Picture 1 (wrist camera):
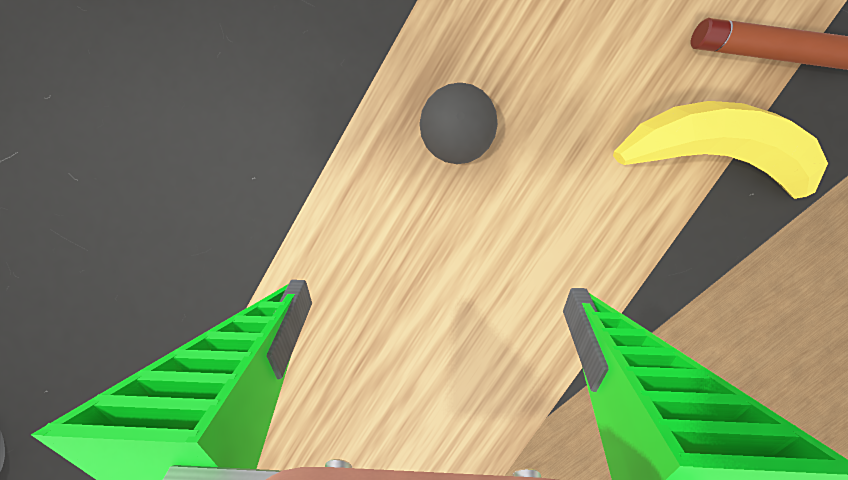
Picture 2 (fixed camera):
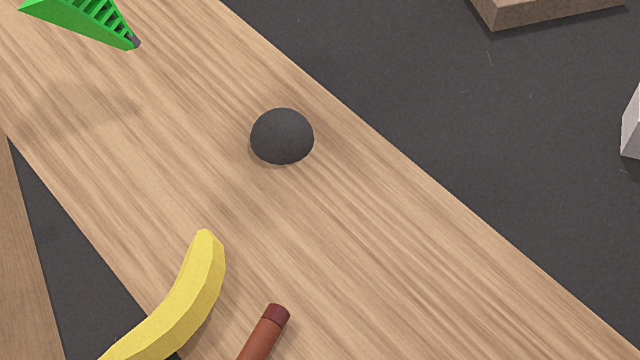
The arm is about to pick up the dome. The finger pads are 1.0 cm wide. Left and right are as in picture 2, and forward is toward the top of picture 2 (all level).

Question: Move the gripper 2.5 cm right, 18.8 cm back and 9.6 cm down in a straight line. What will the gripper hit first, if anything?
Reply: The banana
